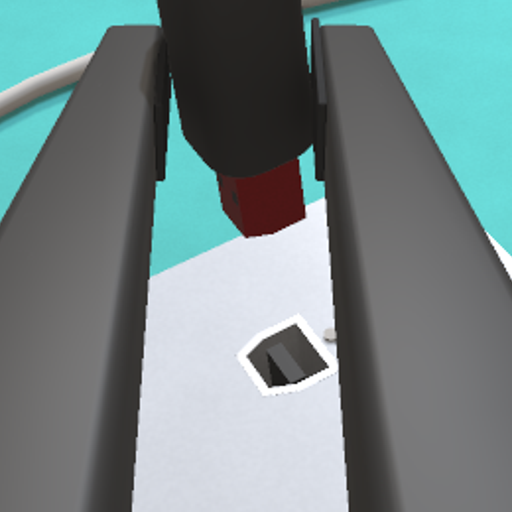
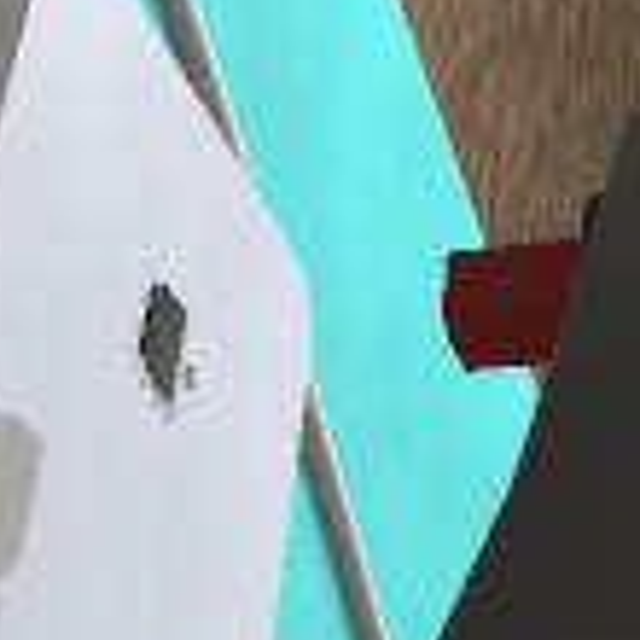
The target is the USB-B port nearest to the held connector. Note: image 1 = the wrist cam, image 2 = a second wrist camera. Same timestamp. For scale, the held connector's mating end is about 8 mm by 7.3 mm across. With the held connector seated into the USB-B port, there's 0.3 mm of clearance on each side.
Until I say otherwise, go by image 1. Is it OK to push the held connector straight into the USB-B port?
Yes. It's lined up and straight, so push it straight in.
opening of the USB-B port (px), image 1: (285, 358)
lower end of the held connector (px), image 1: (261, 212)
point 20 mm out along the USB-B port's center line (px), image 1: (267, 246)
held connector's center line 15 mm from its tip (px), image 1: (246, 112)
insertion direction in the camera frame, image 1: [0.12, 0.78, 0.61]
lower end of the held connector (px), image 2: (455, 305)
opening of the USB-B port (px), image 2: (161, 337)
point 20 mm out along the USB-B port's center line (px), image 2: (392, 313)
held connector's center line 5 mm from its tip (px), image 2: (514, 299)
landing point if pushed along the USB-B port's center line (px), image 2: (162, 336)
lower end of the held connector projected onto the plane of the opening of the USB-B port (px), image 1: (284, 357)
